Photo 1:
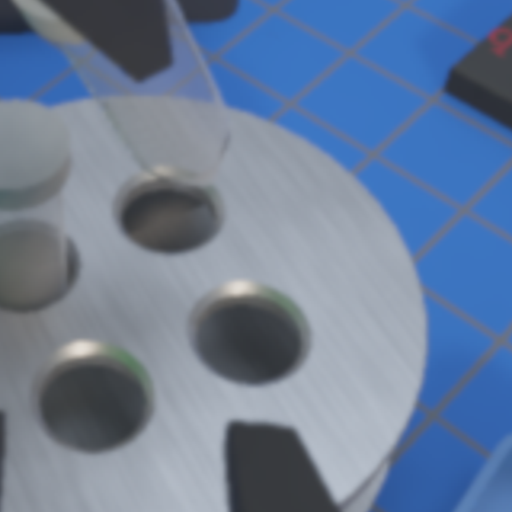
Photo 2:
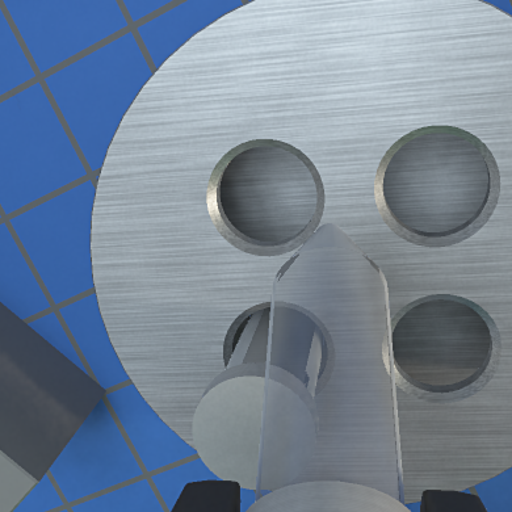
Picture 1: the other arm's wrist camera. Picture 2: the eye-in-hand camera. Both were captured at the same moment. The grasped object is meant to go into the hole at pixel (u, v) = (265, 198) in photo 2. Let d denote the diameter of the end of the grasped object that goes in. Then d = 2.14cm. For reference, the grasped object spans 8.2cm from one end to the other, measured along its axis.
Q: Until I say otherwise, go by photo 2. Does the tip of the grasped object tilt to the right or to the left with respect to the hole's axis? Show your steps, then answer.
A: Tip at [329, 234]
50 mm back along its center line: [329, 413]
If it were straight, that would be at [309, 311]
The difference has a component of 22.1 px to the right
At about 6.48 px/mm, that's 22.1 / 6.48 = 3.4 mm
Its tail end leans asin(3.4 / 50) = 4° that way, so its tip points to the left
So: Left
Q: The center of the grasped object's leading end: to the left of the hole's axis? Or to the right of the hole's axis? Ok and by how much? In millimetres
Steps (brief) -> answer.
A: Tip at [329, 234], hole at [265, 198]
Gap along the axis ≈ 33.2 mm
Pushed straight in, it lands at [338, 201]
Its miss has a component of 73.0 px to the right
Scale that way ≈ 4.21 px/mm
Offset = 73.0 / 4.21 = 17.3 mm
So: Right, 17.3 mm
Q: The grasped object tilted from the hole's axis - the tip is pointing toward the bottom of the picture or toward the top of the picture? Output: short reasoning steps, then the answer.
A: Tip at [329, 234]
50 mm back along its center line: [329, 413]
If it were straight, that would be at [309, 311]
The difference has a component of 109.2 px toward the bottom of the picture
At about 6.01 px/mm, that's 109.2 / 6.01 = 18.2 mm
Its tail end leans asin(18.2 / 50) = 21° that way, so its tip points toward the top of the picture
So: Up
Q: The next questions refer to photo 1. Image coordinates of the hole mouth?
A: [168, 209]
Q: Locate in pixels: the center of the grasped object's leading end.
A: [203, 176]
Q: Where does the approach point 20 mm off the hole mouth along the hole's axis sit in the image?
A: [171, 158]
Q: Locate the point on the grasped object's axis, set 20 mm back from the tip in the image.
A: [179, 133]
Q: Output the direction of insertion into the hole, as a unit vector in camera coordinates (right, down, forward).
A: [0.09, 0.63, 0.78]
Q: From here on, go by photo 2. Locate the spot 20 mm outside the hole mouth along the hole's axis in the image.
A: [253, 216]
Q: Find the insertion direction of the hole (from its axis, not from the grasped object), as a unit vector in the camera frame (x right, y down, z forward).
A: [0.17, -0.31, 0.94]
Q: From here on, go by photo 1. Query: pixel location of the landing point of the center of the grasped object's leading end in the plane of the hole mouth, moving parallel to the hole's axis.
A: [194, 262]
